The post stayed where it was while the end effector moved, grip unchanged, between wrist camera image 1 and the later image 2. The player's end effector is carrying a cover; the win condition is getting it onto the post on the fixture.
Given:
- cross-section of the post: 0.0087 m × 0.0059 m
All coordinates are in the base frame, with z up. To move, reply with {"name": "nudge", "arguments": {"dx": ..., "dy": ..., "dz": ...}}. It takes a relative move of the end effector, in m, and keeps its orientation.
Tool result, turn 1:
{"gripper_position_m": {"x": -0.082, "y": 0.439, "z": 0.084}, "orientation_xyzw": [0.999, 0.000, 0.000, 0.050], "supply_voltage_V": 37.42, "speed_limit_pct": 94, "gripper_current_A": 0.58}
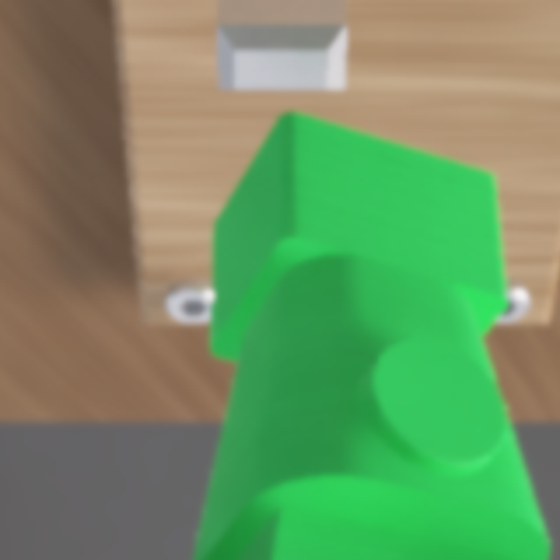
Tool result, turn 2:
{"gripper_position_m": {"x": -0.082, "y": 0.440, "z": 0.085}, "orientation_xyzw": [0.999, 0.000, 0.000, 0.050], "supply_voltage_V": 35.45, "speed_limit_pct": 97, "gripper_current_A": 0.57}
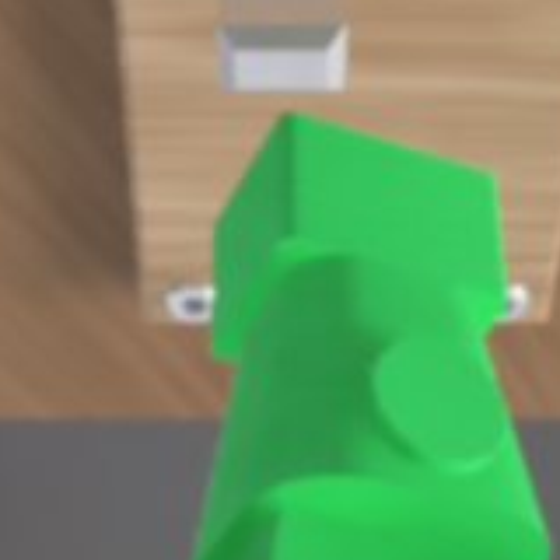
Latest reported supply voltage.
35.45 V
